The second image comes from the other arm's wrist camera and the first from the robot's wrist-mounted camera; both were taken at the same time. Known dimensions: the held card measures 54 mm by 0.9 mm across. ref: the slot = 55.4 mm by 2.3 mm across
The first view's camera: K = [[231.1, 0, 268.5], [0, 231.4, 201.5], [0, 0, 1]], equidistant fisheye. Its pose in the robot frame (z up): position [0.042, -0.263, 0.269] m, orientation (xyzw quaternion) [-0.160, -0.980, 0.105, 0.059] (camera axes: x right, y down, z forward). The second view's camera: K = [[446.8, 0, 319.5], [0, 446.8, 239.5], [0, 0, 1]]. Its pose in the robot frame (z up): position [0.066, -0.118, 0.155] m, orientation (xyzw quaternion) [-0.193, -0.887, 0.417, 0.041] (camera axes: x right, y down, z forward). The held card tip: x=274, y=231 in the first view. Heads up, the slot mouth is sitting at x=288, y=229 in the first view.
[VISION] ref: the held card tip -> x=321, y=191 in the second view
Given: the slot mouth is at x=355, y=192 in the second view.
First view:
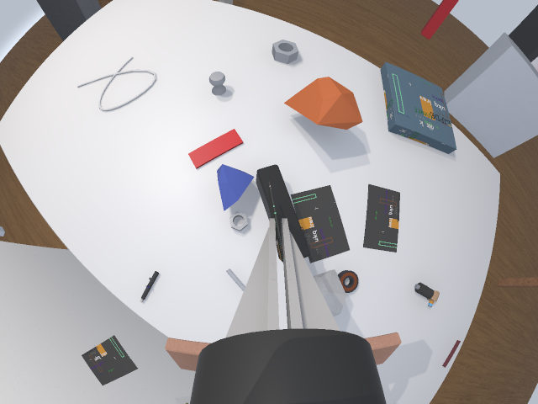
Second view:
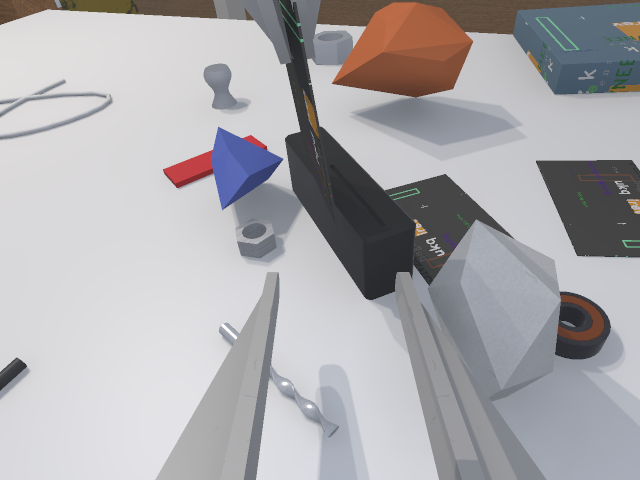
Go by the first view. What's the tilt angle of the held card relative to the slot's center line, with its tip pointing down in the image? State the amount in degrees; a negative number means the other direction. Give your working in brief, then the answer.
Tip at x=274, y=231
50 mm back along its center line: x=275, y=226
If it were straight, that would be at x=280, y=224
The difference has a component of 1.9 px down in the image
At about 1.26 px/mm, that's 1.9 / 1.26 = 1.5 mm
Its back end leans asin(1.5 / 50) = 2° that way, so its tip points up in the image
Final answer: -2
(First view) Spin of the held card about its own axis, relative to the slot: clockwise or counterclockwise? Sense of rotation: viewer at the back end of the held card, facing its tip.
Clockwise
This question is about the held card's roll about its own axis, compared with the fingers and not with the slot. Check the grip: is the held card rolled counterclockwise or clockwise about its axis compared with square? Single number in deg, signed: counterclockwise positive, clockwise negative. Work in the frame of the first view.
11
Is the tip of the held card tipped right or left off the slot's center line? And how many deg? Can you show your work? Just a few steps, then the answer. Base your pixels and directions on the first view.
Tip at x=274, y=231
50 mm back along its center line: x=275, y=226
If it were straight, that would be at x=280, y=224
The difference has a component of 5.2 px left
At about 1.26 px/mm, that's 5.2 / 1.26 = 4.1 mm
Its back end leans asin(4.1 / 50) = 5° that way, so its tip points right
Final answer: 5 degrees right
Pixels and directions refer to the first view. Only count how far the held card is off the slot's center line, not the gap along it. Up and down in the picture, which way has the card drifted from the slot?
Down
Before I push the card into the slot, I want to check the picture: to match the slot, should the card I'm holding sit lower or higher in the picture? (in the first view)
higher
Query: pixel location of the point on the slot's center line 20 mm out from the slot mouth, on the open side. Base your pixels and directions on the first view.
x=292, y=227
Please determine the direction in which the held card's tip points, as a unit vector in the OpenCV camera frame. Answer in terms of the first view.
[0.00, 0.20, 0.98]
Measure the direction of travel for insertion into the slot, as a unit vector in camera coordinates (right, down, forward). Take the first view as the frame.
[-0.08, 0.22, 0.97]
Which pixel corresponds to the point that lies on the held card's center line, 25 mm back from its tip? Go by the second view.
x=311, y=144
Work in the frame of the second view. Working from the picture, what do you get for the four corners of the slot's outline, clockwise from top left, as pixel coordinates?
x=329, y=165, x=333, y=164, x=386, y=224, x=381, y=226
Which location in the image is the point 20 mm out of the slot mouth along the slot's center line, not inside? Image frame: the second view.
x=353, y=154
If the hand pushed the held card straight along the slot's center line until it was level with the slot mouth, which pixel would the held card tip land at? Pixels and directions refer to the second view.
x=322, y=198
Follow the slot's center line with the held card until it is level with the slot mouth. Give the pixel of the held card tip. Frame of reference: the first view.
x=273, y=231
